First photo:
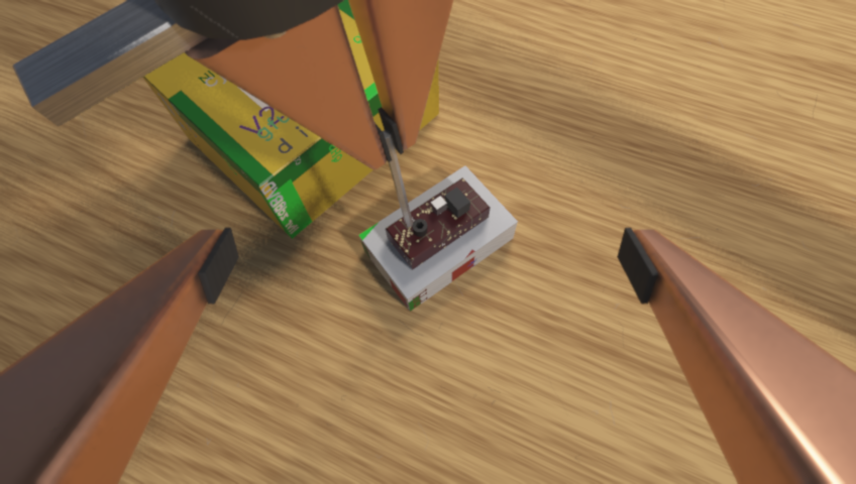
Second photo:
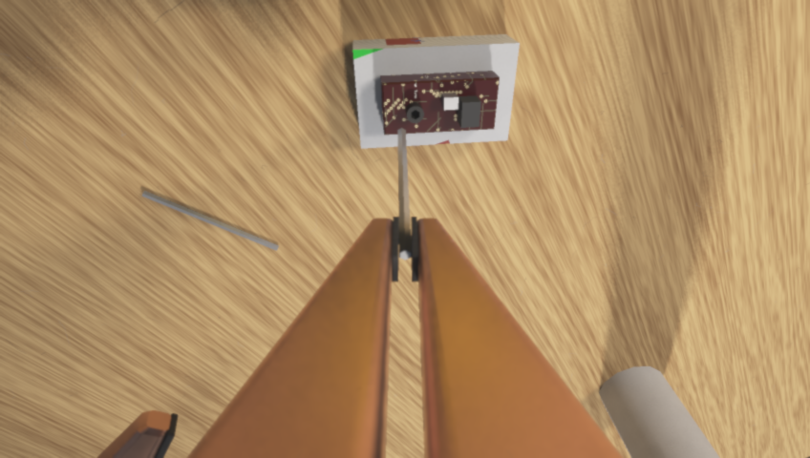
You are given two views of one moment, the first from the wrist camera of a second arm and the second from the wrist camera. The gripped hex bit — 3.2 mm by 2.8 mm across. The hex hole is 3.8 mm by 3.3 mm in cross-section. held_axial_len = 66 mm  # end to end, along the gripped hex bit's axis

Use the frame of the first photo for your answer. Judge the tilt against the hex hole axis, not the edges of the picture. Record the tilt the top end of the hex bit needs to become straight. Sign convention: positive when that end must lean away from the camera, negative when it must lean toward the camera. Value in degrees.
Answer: 4°
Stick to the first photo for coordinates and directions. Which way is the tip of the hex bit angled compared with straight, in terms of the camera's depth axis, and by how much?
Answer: Away from the camera, 4°
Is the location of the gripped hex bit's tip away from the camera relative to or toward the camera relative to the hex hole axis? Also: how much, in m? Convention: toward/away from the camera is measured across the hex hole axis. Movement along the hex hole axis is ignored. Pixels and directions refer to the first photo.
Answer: toward, 0.0046 m
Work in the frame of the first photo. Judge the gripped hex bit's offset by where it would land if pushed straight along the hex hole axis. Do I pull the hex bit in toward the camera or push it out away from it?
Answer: Push it out away from the camera, 4.6 mm.
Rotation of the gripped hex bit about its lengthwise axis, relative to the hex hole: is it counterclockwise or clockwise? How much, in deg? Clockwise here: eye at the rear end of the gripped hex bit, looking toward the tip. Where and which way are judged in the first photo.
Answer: Unclear from this view: probably between 21° clockwise and 8° counterclockwise. I'd look again from closer, or from another side.
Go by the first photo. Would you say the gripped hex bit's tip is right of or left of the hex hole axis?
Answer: left
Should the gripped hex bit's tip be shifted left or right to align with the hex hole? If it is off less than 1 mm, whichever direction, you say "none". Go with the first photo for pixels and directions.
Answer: right
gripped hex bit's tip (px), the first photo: (409, 224)
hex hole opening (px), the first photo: (419, 225)
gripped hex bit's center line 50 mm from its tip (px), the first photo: (393, 162)
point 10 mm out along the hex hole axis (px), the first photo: (418, 214)
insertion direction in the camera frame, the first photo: [0.03, 0.43, 0.90]
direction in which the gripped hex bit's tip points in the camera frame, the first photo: [0.07, 0.35, 0.93]
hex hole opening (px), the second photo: (415, 114)
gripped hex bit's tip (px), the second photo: (401, 132)
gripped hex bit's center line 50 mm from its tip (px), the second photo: (404, 214)
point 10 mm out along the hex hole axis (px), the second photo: (418, 124)
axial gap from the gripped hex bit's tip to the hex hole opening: 0.0113 m
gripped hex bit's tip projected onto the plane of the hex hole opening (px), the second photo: (399, 120)
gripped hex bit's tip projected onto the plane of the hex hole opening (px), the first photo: (410, 236)
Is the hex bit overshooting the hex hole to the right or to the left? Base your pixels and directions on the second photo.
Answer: left
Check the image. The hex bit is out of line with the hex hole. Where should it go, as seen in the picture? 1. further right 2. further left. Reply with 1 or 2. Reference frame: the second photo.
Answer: 1
